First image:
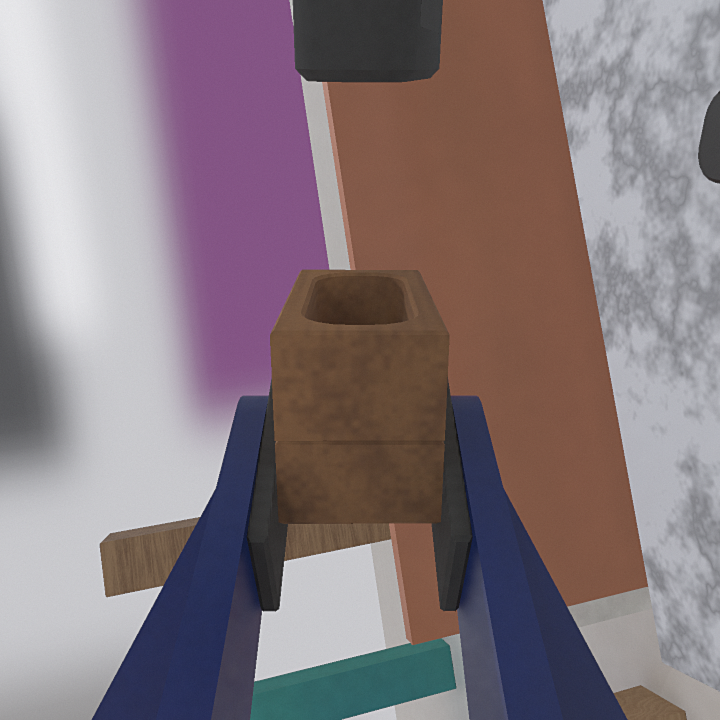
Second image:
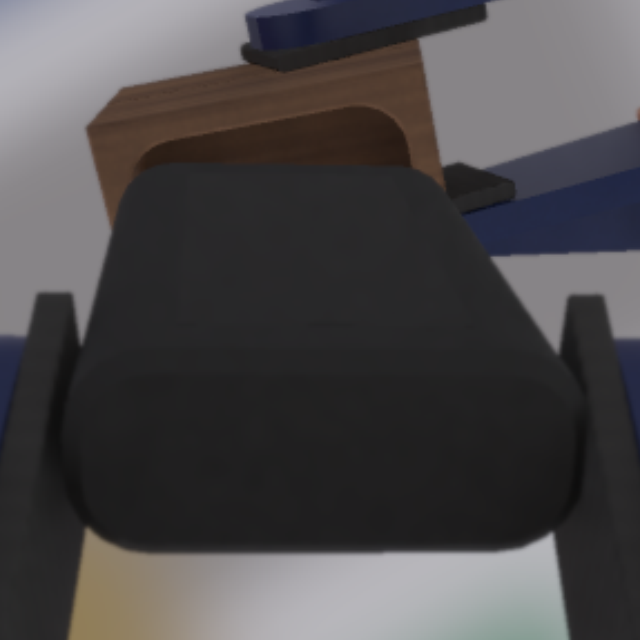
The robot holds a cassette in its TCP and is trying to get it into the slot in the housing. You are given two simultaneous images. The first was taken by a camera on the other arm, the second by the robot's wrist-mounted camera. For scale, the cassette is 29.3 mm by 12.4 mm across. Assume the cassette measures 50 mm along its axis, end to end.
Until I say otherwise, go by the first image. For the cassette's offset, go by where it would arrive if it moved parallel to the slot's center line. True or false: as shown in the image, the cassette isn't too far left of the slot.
True
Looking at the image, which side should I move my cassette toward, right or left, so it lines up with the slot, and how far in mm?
Left, 1.8 mm
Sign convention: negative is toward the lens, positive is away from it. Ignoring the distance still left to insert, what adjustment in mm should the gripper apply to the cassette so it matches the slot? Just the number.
3.5
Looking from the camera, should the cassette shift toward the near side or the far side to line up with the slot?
Far side
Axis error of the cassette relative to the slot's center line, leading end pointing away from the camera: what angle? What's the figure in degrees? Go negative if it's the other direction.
6
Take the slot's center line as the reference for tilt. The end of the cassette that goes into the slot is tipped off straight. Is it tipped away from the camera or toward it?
away
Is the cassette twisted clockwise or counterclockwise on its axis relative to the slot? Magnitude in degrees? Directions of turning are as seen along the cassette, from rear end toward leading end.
clockwise, 13°
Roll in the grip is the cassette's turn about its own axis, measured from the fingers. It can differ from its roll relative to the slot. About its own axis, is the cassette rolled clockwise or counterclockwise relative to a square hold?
clockwise
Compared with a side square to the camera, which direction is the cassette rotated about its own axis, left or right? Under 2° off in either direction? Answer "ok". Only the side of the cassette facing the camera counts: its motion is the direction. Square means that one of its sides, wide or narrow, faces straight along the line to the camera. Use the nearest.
left
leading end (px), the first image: (375, 79)
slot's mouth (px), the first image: (359, 294)
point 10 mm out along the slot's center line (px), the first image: (359, 217)
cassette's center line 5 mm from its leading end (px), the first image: (376, 30)
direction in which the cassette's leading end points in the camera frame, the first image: [-0.01, 0.91, 0.42]
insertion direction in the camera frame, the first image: [0.00, 0.95, 0.32]
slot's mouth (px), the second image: (270, 184)
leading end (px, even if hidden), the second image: (285, 230)
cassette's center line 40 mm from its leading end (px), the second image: (317, 395)
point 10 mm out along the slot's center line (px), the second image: (264, 209)
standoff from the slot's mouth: 25.9 mm
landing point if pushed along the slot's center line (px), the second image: (299, 162)
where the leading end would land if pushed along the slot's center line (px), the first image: (373, 300)
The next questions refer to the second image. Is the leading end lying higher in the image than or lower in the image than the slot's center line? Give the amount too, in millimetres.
higher, 2.4 mm
